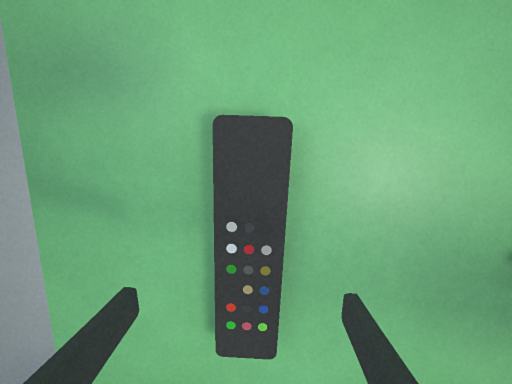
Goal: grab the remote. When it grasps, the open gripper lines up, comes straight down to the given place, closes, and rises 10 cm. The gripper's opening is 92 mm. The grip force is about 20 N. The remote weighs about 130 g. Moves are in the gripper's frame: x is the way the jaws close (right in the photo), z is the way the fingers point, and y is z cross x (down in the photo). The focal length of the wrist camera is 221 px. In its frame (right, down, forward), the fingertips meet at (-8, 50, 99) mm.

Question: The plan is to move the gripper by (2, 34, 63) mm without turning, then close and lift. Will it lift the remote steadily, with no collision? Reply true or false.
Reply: true

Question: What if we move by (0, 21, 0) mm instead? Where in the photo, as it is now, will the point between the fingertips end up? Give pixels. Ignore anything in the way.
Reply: (239, 341)

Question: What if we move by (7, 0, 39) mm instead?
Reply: (257, 257)

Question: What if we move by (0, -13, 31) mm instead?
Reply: (244, 243)

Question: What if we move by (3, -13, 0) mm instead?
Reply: (244, 277)

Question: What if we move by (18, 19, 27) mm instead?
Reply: (274, 297)

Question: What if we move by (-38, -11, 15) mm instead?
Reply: (166, 260)

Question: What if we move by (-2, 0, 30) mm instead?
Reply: (240, 265)
